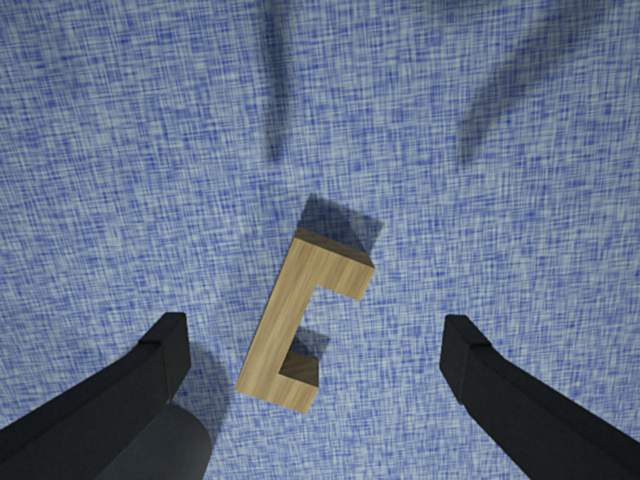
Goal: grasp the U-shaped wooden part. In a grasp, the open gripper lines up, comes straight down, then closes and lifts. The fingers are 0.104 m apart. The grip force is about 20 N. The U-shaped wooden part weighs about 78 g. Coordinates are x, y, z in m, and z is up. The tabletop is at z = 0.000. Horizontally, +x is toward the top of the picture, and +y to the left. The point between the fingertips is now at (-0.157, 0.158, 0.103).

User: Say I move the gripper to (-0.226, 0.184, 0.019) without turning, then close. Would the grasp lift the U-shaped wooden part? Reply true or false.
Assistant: true

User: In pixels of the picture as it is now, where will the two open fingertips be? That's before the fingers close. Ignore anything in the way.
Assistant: (207, 361) and (353, 362)

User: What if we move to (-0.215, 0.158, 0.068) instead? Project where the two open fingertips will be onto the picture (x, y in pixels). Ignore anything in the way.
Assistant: (223, 397) and (409, 398)

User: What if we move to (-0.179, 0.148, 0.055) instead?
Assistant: (243, 326) and (425, 328)

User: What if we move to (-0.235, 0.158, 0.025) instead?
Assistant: (242, 376) and (390, 377)

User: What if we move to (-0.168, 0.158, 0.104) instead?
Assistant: (191, 364) and (439, 366)

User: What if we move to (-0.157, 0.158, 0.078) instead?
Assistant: (209, 311) and (422, 312)

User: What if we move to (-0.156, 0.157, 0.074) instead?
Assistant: (214, 305) and (422, 306)
